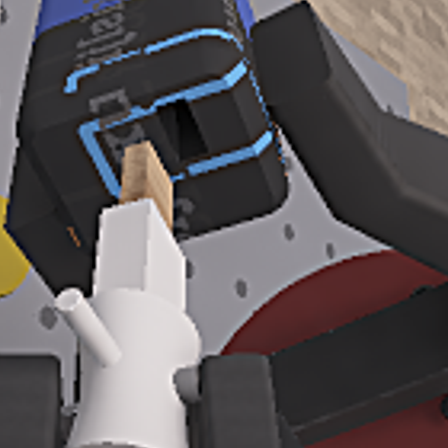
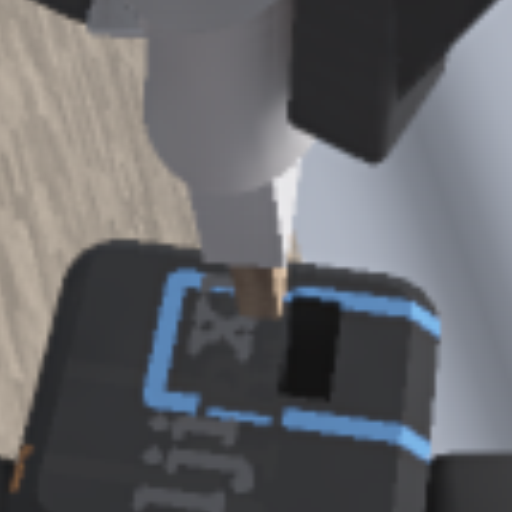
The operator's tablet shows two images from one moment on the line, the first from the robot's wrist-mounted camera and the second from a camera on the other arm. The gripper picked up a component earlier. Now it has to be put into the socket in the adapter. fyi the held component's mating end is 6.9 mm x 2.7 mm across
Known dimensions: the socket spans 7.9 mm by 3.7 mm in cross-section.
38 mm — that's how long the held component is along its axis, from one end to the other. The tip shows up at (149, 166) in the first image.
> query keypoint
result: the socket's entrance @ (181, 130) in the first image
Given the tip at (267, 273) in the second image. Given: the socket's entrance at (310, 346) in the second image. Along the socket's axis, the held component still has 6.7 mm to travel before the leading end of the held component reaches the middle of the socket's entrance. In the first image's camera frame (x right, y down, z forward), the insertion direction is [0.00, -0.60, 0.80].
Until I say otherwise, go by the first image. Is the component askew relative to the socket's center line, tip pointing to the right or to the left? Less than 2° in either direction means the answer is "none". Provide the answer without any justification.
right
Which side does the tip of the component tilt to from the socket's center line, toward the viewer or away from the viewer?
toward
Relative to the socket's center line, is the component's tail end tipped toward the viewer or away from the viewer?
away
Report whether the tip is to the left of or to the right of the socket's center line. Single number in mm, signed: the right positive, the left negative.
-3.6
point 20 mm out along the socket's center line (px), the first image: (188, 248)
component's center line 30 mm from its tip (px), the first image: (133, 407)
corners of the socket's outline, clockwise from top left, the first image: (153, 107), (185, 96), (209, 152), (178, 161)
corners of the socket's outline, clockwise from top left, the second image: (291, 293), (343, 301), (330, 401), (276, 393)
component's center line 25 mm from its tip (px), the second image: (233, 62)
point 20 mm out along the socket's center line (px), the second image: (324, 182)
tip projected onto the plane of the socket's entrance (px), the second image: (264, 324)
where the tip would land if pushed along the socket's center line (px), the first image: (149, 130)
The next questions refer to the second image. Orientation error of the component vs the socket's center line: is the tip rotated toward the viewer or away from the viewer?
away
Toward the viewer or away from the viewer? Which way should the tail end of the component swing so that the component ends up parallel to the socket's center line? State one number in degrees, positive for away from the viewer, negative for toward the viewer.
4.5
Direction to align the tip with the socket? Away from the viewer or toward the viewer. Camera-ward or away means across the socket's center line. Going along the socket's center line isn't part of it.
toward
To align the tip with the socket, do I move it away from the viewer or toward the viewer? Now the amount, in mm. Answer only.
toward, 1.5 mm
